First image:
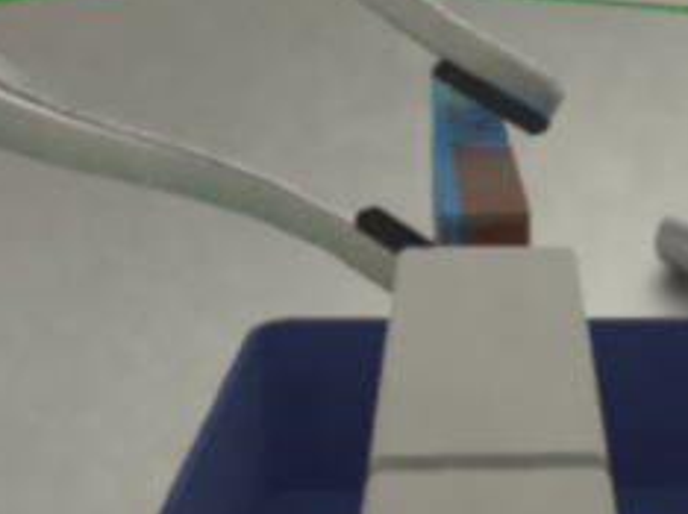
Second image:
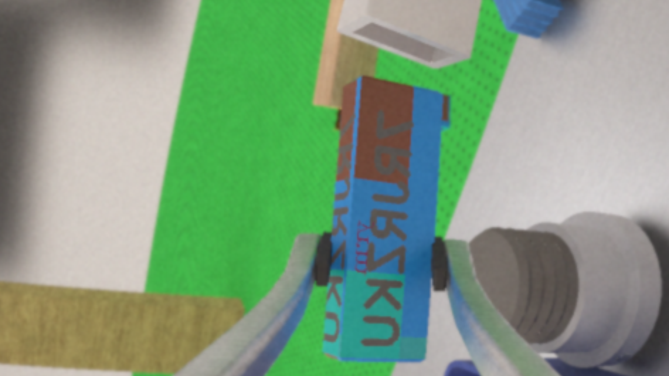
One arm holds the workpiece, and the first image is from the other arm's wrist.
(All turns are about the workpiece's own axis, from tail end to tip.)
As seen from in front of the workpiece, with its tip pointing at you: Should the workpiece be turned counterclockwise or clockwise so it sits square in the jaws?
clockwise
